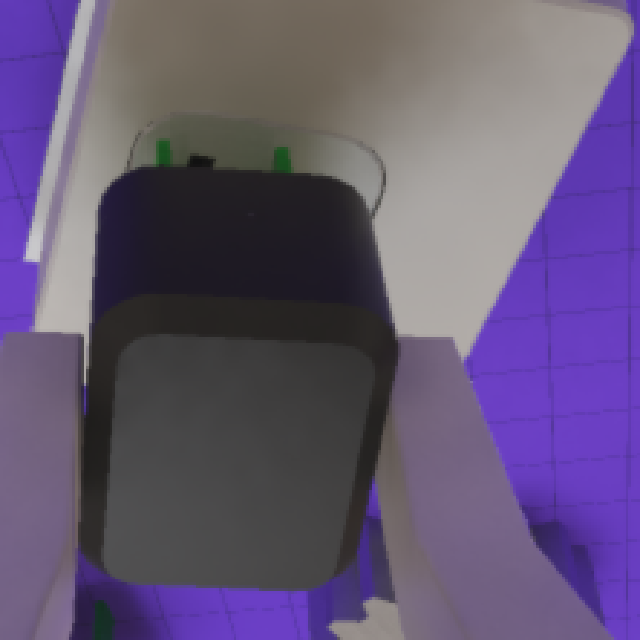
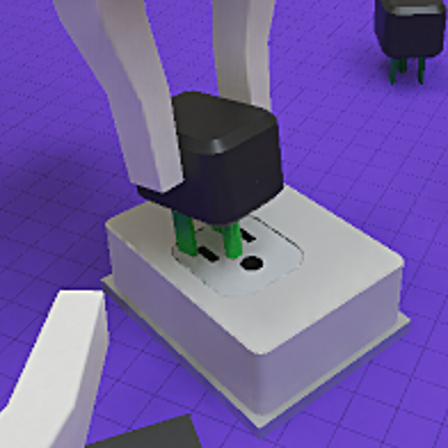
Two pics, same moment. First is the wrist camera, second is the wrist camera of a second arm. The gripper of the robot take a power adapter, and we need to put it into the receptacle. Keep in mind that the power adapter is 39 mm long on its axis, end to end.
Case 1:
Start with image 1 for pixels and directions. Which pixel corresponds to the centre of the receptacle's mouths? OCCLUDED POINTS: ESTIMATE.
(240, 223)
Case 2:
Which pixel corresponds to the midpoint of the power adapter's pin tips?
(215, 204)
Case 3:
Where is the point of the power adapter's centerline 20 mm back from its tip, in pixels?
(223, 324)
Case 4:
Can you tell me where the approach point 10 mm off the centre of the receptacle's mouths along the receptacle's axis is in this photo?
(241, 289)
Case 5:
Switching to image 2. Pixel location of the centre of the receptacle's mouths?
(237, 252)
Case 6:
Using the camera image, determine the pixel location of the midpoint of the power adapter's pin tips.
(218, 248)
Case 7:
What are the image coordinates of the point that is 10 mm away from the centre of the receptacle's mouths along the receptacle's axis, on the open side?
(236, 223)
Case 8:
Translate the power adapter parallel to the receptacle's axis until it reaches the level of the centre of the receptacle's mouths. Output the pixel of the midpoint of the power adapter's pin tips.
(218, 252)
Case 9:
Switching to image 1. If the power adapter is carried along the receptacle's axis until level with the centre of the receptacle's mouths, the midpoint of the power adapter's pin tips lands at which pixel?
(215, 195)
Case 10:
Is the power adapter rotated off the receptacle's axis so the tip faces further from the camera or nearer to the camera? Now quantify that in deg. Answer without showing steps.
7.6° further
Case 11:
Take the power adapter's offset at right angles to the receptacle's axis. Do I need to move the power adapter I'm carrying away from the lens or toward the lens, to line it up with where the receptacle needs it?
I need to move it away from the lens.
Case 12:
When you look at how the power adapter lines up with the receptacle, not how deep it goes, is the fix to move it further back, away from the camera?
Yes
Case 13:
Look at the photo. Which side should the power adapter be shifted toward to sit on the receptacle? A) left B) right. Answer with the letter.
B
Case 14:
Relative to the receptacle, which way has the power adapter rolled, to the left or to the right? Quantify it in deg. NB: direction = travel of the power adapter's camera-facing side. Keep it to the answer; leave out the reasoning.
7.7° left
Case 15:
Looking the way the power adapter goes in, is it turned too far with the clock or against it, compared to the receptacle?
Against it
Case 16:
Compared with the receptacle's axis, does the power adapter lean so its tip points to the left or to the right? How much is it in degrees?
2.3° left
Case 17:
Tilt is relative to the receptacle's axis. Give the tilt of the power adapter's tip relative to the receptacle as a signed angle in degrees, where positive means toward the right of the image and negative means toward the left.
-2.3°
